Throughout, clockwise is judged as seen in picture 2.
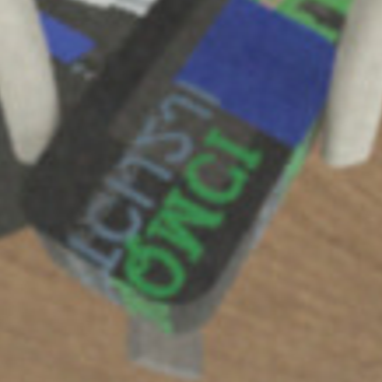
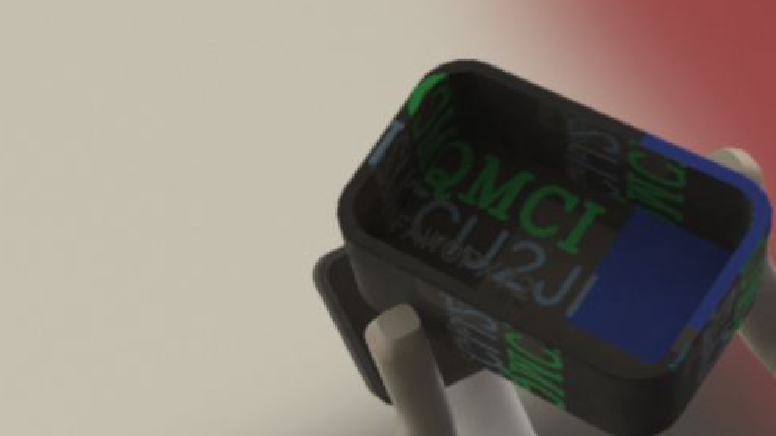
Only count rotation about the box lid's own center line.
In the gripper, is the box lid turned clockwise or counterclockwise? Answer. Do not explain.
Counterclockwise
